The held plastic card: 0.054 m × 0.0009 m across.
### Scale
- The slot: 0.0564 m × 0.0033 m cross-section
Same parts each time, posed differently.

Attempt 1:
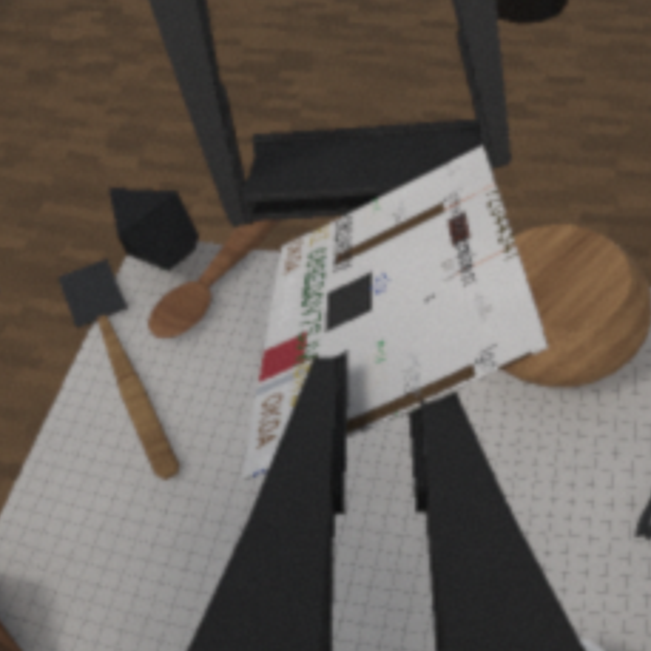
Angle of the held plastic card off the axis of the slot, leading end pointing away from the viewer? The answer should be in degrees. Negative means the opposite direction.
0.0
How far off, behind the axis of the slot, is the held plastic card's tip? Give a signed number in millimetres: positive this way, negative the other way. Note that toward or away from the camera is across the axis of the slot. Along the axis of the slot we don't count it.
-1.7
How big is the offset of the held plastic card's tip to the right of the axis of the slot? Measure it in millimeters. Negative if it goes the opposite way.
3.1

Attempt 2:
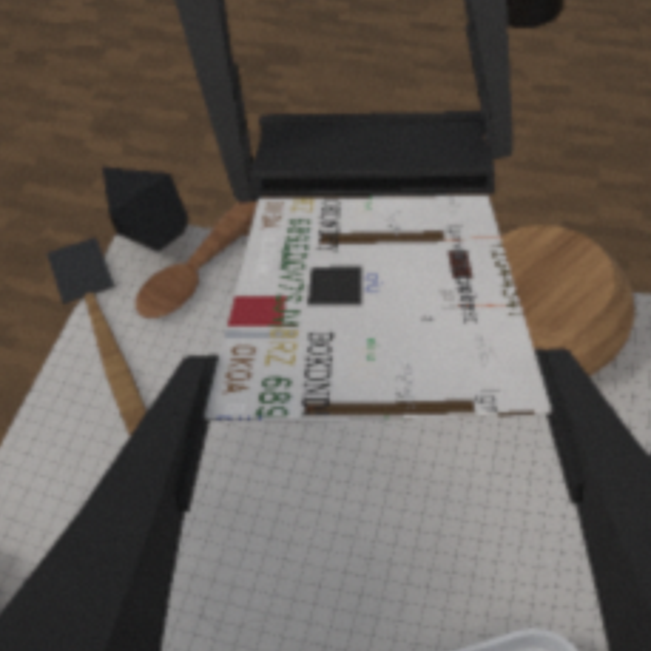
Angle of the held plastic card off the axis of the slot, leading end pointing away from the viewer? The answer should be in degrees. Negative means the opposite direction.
0.0
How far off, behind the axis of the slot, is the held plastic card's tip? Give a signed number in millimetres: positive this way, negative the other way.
0.0
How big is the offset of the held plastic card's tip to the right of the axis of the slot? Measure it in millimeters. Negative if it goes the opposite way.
0.0

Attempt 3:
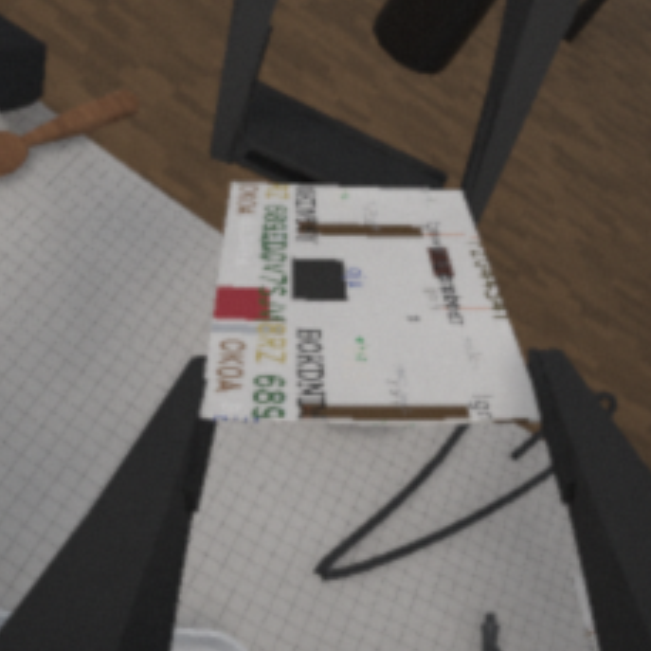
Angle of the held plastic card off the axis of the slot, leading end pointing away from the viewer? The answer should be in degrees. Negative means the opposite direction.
0.0
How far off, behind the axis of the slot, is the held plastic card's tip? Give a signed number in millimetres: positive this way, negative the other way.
-7.6
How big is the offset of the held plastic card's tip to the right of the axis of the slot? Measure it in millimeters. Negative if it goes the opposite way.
-0.2

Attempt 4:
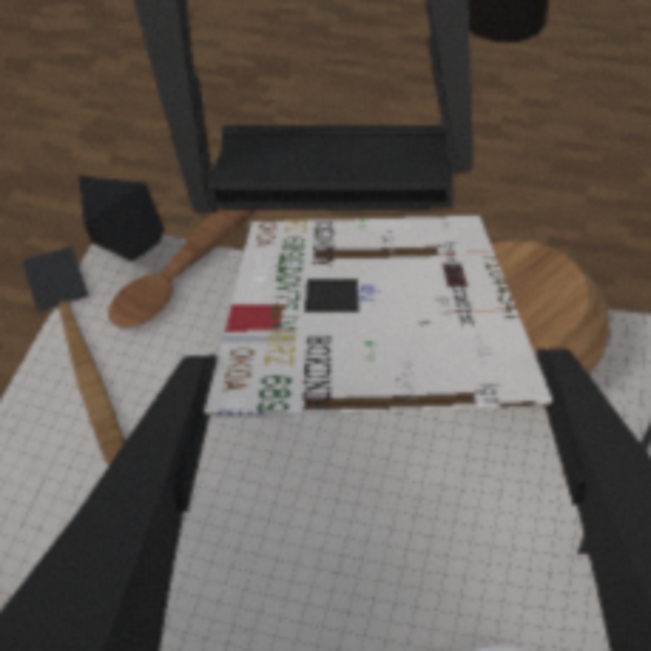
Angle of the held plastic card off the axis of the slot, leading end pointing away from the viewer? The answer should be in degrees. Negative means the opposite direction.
3.8
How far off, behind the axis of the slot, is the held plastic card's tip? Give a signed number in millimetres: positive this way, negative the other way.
2.8
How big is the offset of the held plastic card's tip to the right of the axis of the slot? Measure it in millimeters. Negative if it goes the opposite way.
8.7
